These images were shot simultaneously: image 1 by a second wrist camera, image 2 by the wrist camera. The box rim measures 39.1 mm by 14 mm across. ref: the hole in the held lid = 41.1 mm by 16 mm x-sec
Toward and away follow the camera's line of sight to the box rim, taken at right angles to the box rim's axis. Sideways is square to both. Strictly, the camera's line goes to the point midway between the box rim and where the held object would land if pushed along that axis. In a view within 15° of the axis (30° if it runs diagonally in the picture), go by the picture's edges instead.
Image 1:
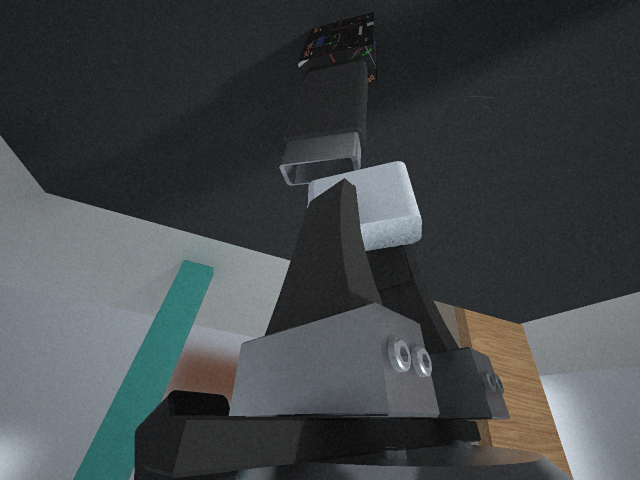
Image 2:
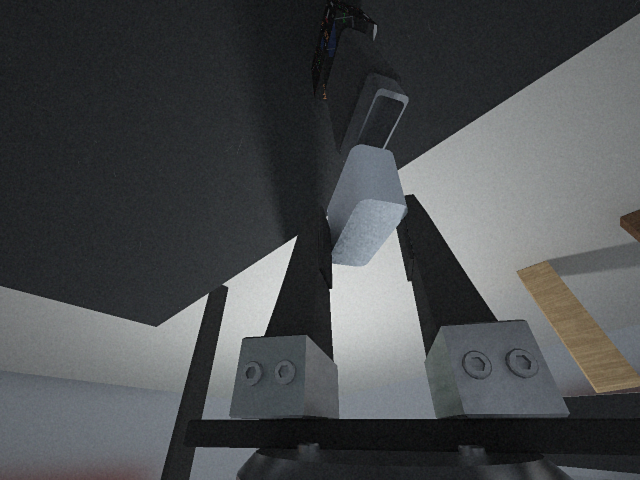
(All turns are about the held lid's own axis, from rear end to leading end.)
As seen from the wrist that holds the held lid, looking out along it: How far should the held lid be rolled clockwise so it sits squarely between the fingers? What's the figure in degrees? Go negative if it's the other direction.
-26.8
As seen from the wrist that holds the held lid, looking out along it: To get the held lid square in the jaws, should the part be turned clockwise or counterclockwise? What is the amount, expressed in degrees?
26.8° counterclockwise
